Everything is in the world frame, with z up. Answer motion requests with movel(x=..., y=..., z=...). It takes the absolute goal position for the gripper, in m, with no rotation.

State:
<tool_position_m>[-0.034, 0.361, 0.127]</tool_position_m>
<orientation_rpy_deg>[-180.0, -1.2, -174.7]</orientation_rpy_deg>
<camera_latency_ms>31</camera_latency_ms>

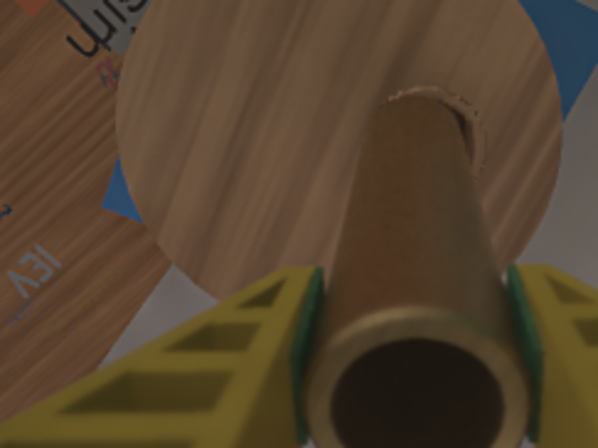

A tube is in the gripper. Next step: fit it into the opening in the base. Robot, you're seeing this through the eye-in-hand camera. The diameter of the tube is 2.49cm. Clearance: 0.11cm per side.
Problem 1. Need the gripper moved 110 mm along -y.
movel(x=-0.034, y=0.251, z=0.127)
